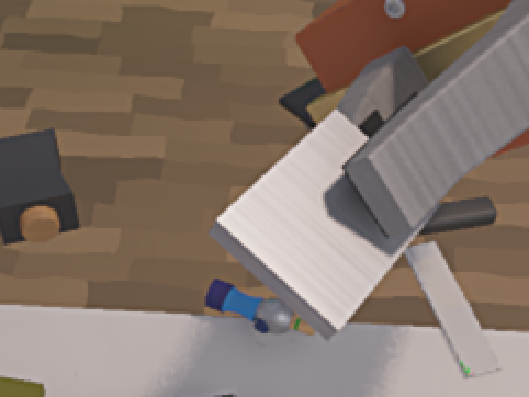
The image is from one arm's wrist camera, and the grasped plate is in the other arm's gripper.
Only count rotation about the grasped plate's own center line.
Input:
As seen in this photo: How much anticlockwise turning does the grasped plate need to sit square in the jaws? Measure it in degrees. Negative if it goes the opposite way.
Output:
-21.3
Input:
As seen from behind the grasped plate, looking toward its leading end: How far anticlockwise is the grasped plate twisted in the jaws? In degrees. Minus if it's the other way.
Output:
-21.3
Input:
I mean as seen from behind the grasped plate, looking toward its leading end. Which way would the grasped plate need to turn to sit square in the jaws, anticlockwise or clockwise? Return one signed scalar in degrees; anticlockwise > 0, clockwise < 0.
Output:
21.3
